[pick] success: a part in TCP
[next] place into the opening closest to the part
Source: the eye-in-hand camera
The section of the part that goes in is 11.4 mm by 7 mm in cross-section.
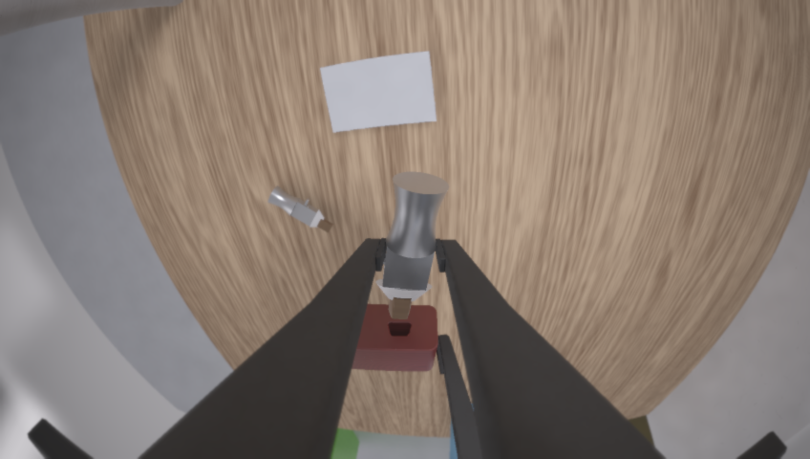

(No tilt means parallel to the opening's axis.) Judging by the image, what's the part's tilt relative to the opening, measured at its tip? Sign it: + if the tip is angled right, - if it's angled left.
-8°
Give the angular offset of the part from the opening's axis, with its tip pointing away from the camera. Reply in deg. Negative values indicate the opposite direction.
-13
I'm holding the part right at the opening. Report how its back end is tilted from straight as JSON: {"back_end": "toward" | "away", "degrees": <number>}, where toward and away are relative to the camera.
{"back_end": "away", "degrees": 13}
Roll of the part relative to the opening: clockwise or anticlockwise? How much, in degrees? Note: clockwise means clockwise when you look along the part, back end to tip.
2° anticlockwise
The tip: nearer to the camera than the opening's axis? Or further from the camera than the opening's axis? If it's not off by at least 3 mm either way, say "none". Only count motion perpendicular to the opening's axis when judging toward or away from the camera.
none
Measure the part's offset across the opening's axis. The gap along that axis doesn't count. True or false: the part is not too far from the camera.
False
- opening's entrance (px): (399, 328)
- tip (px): (399, 314)
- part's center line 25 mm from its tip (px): (405, 278)
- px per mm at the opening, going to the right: 1.8
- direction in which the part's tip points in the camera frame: [-0.13, 0.84, 0.52]
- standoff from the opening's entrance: 12 mm
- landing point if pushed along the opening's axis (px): (399, 325)
